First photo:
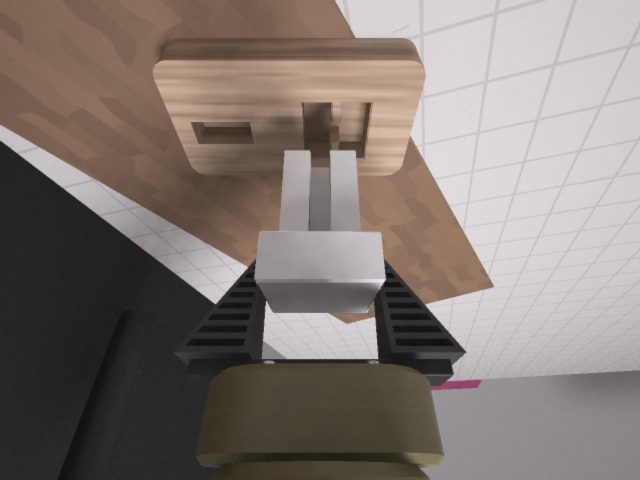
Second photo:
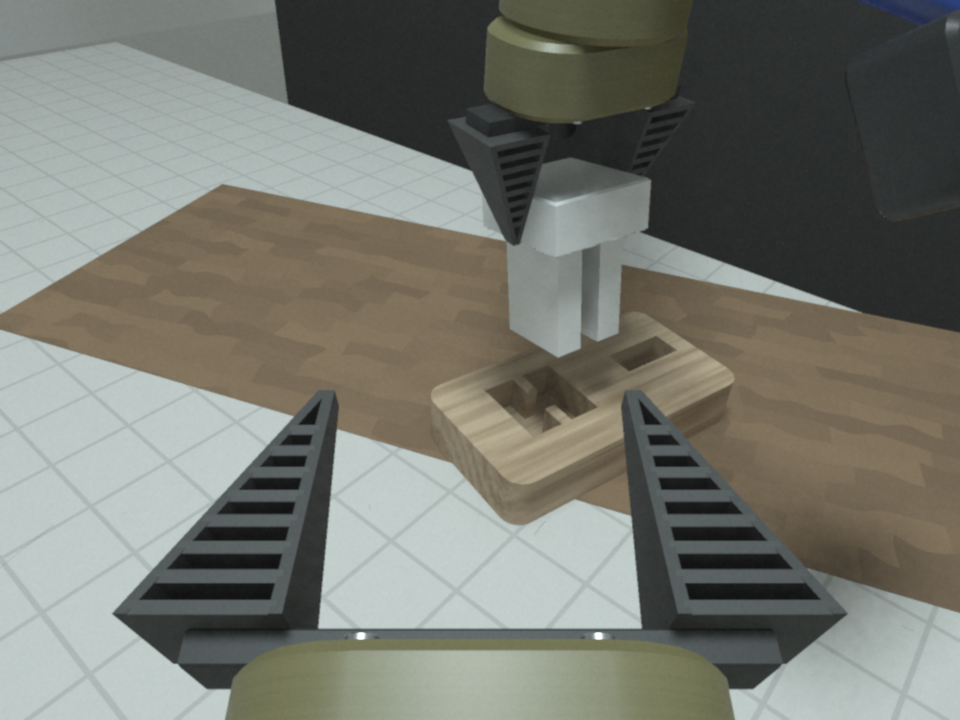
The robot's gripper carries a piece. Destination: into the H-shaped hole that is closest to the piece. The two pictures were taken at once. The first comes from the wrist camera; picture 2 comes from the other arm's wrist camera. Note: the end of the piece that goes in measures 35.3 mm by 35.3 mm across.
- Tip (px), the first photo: (320,173)
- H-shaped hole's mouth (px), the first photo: (335,133)
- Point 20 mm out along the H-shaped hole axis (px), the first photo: (336,154)
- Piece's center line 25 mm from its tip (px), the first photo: (320,212)
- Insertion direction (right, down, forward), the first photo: [0.00, -0.81, 0.59]
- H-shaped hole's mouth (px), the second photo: (541,397)
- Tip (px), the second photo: (563,330)
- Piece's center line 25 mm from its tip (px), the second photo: (563,280)
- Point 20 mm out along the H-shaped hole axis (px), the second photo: (544,364)
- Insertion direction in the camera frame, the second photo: [-0.03, 0.80, 0.60]
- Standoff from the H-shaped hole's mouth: 36 mm
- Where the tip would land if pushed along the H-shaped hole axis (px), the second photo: (555,390)
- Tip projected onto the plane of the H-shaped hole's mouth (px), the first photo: (320,133)
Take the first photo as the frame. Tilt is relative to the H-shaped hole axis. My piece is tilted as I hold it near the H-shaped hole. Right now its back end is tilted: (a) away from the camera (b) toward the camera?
a
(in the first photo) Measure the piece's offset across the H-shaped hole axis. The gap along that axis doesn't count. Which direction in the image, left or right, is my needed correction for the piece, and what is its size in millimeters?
Right, 9 mm
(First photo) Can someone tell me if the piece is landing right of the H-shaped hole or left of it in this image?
It's landing left of it.
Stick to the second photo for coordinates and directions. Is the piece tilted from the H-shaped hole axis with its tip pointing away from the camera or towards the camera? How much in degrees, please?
7° towards
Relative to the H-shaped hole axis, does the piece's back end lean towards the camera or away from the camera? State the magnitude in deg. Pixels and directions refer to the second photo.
7° away
